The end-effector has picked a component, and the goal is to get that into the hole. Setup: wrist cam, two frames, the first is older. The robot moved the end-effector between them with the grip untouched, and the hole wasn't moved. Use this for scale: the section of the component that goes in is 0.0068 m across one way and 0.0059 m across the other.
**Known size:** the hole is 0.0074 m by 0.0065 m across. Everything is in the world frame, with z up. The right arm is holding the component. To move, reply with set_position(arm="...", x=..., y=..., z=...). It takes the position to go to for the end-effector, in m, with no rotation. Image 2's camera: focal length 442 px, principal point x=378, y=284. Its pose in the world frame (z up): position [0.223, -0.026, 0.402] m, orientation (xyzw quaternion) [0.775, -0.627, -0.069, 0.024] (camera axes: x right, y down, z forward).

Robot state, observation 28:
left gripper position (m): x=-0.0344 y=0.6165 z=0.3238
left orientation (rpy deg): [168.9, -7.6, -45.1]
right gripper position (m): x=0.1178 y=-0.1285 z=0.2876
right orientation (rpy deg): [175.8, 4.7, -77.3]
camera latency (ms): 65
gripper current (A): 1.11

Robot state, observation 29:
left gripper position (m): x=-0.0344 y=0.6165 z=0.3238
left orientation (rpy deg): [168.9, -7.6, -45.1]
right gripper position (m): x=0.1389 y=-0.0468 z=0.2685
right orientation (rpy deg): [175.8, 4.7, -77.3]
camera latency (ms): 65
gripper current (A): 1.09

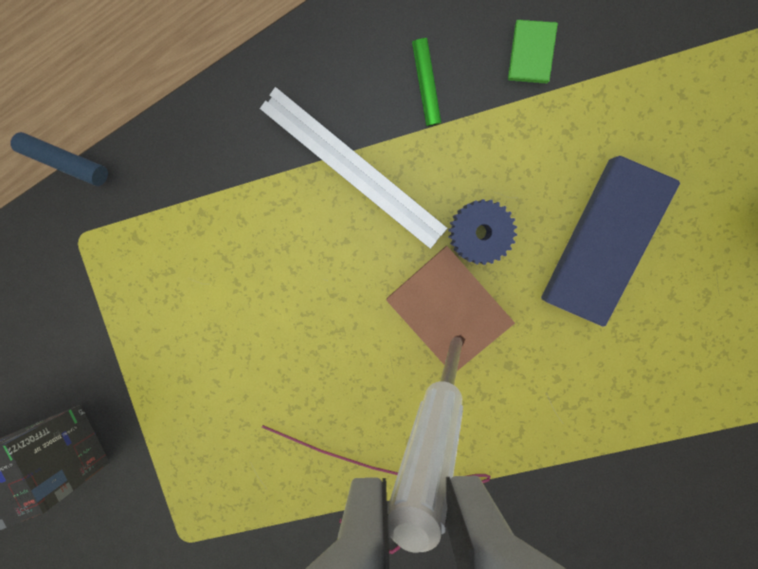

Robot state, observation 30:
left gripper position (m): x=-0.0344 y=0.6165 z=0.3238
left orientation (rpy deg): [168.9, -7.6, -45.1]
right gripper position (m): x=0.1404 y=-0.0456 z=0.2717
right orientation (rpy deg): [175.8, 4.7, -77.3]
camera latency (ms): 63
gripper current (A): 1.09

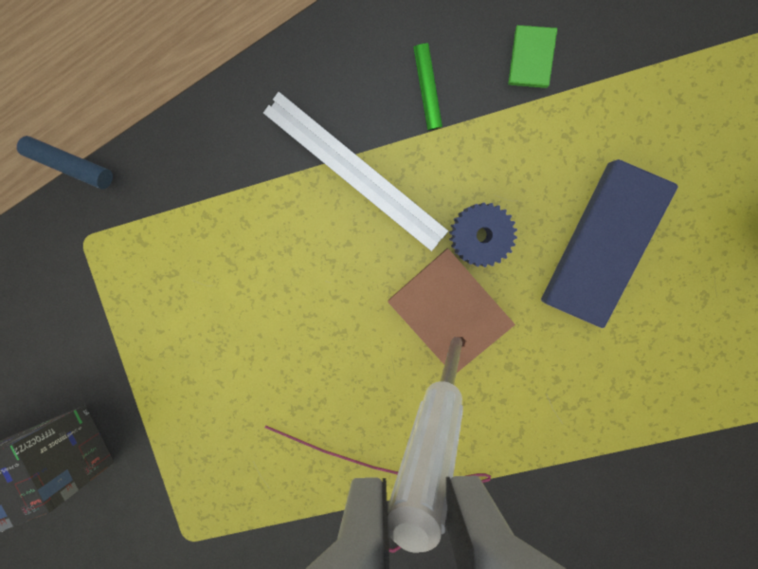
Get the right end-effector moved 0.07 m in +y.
set_position(arm="right", x=0.1404, y=0.0244, z=0.2717)
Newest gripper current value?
1.09 A
